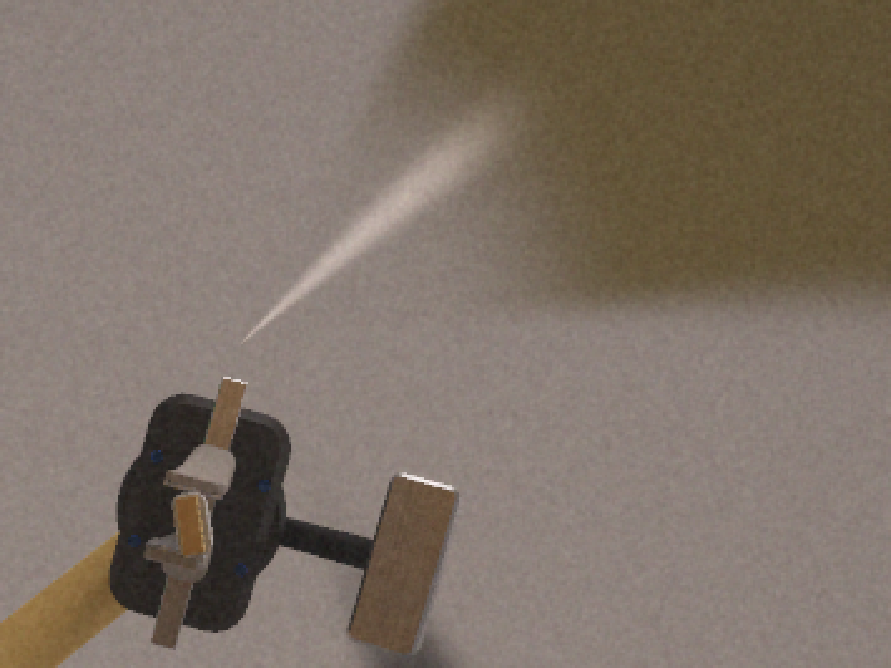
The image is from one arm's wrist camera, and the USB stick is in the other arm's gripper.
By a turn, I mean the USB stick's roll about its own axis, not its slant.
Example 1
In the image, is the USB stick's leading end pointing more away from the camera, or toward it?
toward
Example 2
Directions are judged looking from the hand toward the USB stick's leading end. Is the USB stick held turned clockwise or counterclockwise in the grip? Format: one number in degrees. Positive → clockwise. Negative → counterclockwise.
24
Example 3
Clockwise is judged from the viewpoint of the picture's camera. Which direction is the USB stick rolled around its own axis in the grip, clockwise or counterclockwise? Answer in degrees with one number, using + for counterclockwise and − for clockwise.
24
